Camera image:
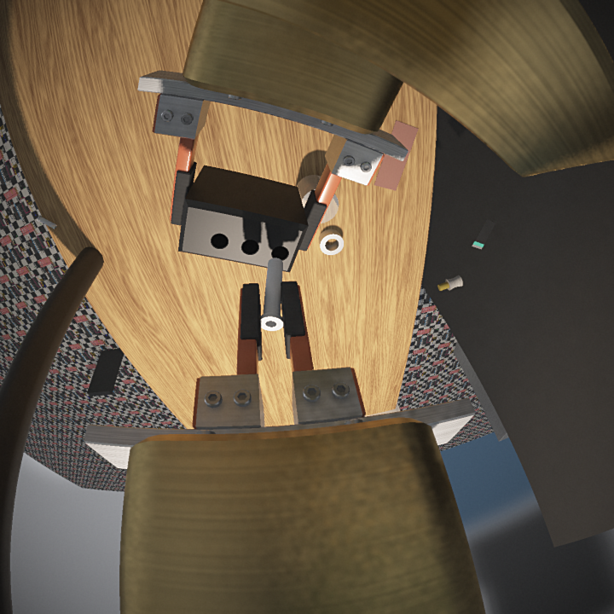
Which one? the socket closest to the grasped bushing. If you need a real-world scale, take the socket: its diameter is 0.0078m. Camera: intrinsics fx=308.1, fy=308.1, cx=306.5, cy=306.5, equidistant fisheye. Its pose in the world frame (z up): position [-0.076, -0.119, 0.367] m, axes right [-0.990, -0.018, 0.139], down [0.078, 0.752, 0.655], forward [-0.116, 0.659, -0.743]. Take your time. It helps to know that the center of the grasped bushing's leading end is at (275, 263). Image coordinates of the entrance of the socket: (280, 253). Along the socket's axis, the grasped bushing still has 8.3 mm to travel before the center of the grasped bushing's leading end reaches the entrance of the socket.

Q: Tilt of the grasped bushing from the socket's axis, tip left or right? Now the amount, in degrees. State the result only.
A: right, 6°
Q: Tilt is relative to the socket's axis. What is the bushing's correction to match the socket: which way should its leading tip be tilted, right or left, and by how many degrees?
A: Left, 6 degrees
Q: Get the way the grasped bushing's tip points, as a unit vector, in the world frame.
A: [-0.12, -0.19, -0.97]
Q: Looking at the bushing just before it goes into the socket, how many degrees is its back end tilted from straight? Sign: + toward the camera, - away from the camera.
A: -9°
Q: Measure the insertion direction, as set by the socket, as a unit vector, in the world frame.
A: [-0.02, -0.04, -1.00]
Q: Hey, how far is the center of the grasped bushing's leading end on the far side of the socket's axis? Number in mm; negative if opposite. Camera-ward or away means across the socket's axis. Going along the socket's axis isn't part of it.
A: -0.4
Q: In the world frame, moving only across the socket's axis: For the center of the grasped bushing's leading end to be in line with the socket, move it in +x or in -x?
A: -x
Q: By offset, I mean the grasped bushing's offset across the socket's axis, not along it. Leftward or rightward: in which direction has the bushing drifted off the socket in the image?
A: Leftward
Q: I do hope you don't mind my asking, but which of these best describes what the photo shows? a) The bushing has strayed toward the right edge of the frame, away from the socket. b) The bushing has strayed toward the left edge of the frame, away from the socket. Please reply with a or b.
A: b
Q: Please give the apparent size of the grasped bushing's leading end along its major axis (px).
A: 15 px
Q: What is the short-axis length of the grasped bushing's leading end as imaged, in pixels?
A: 11 px
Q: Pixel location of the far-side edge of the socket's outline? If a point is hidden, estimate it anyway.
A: (280, 260)
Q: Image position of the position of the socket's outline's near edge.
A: (279, 246)
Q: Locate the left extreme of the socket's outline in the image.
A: (271, 254)
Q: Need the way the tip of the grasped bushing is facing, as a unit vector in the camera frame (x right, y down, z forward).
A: [-0.01, -0.79, 0.61]
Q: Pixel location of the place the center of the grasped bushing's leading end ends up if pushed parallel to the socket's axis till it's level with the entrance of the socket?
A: (274, 253)
